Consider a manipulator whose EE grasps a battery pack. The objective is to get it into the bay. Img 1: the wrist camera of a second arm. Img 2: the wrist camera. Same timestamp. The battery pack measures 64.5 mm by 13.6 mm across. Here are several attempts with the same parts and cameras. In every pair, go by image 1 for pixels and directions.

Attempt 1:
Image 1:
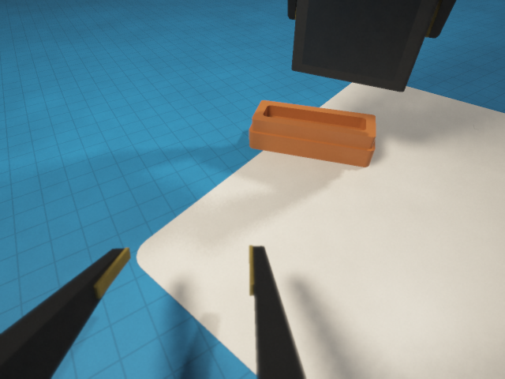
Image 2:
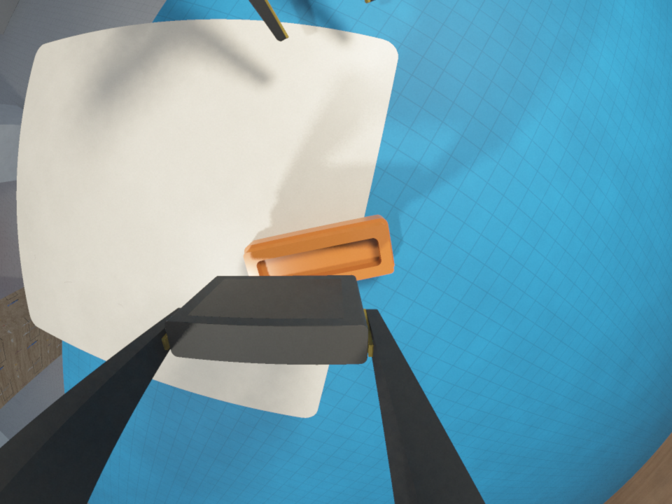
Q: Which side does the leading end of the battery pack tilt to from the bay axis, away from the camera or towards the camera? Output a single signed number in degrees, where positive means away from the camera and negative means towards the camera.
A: 2

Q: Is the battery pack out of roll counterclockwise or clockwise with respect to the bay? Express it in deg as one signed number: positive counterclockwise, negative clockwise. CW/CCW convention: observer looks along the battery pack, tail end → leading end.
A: -11

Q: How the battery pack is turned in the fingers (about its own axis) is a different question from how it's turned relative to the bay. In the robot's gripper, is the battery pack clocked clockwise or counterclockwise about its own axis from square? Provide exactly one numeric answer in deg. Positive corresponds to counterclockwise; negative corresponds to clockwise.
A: 0

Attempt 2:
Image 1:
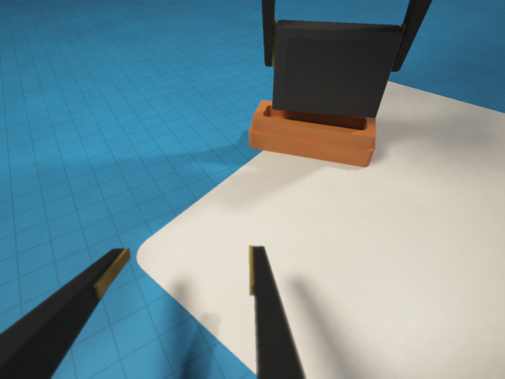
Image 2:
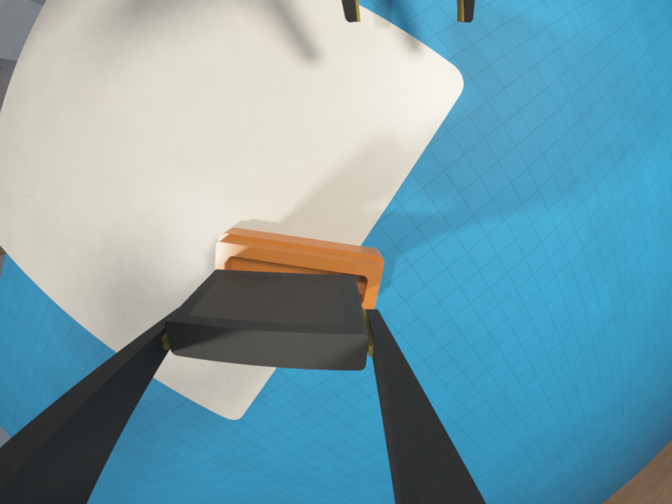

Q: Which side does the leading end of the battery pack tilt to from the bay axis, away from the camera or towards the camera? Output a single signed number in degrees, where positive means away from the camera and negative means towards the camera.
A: 0

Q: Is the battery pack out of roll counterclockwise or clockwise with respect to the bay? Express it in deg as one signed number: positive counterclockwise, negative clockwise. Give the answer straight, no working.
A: 6

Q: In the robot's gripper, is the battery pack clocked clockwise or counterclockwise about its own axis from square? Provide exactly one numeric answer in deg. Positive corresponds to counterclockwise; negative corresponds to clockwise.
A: -3

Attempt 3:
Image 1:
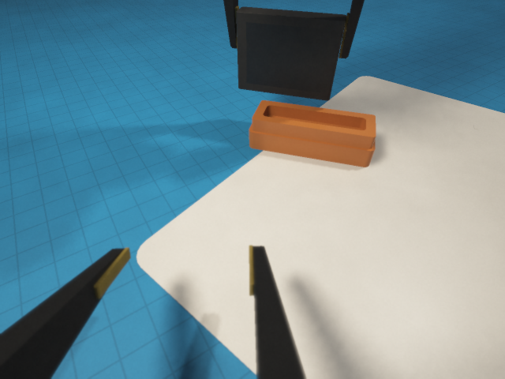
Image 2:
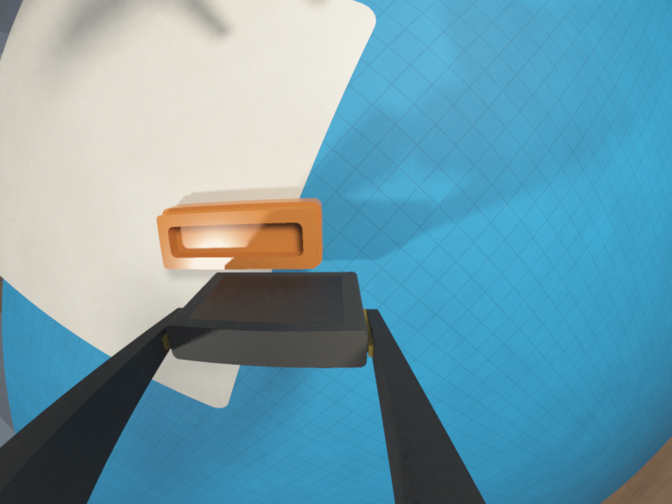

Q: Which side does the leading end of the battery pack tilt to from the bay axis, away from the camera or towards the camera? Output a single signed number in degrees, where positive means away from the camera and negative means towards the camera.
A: 0

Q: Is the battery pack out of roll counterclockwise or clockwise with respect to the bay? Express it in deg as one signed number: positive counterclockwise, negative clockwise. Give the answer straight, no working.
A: 0

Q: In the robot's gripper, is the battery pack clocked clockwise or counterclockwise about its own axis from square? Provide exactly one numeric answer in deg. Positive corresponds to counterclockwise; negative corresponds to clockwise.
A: 0

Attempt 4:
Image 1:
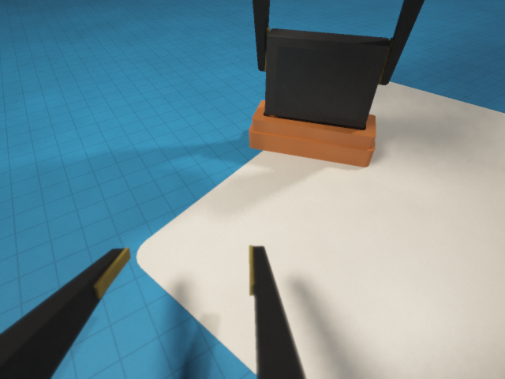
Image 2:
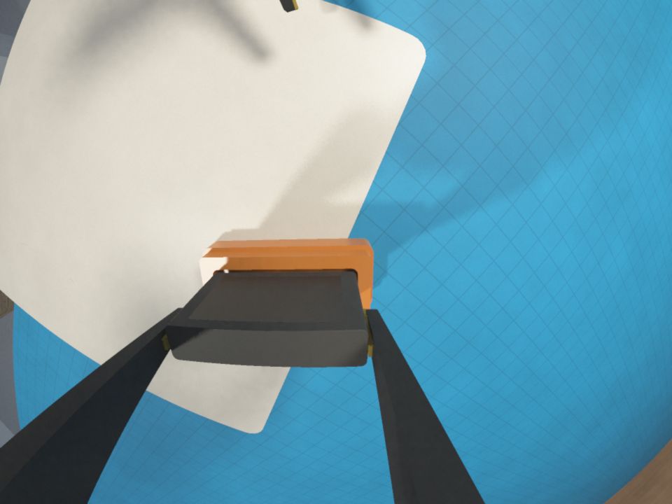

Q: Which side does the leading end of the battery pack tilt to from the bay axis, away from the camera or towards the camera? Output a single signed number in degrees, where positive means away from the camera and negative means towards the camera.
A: 0

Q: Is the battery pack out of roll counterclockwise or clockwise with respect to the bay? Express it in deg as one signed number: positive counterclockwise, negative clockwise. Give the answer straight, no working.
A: 0

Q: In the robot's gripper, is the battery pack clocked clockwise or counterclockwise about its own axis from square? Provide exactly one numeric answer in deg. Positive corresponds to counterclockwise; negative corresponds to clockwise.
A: 0

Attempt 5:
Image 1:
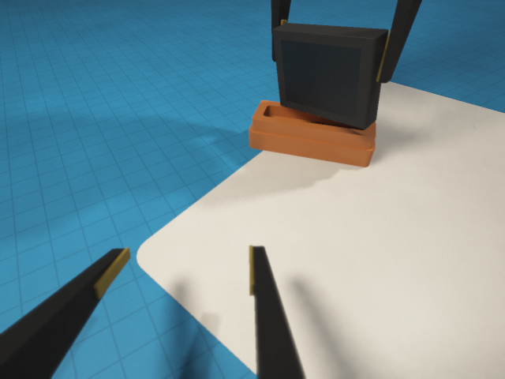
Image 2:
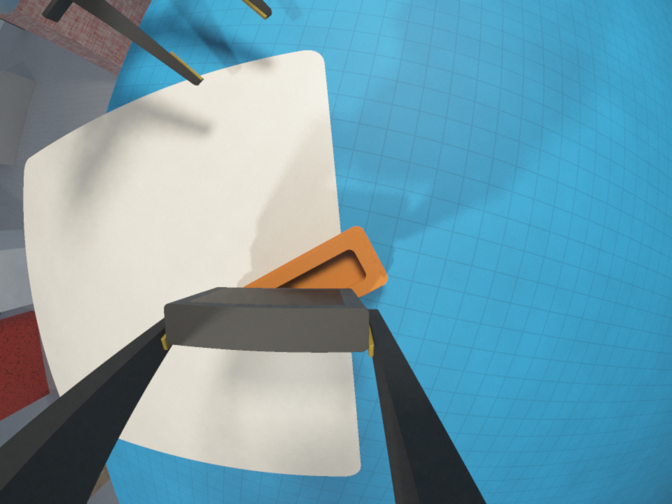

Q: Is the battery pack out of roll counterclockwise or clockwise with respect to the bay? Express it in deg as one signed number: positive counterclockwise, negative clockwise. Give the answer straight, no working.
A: -28

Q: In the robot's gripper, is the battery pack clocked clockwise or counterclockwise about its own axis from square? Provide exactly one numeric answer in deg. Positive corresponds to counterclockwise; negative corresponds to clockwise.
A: -1
